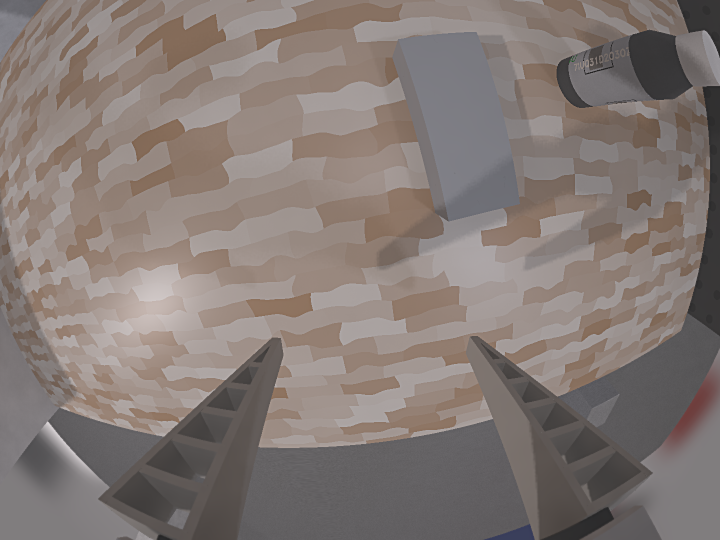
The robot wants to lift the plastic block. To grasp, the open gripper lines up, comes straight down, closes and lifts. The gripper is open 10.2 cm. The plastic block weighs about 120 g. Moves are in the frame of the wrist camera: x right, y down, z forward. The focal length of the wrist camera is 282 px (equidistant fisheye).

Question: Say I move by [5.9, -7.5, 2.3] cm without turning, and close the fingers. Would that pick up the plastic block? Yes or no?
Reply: No

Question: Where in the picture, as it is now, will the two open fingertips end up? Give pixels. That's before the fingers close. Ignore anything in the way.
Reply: [388, 214] and [532, 222]

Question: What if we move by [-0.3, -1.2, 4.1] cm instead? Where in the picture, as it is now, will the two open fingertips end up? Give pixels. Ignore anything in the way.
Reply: [293, 313] and [442, 313]

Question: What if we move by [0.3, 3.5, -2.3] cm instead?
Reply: [281, 423] and [481, 417]

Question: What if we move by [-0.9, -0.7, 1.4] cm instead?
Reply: [274, 328] and [446, 328]
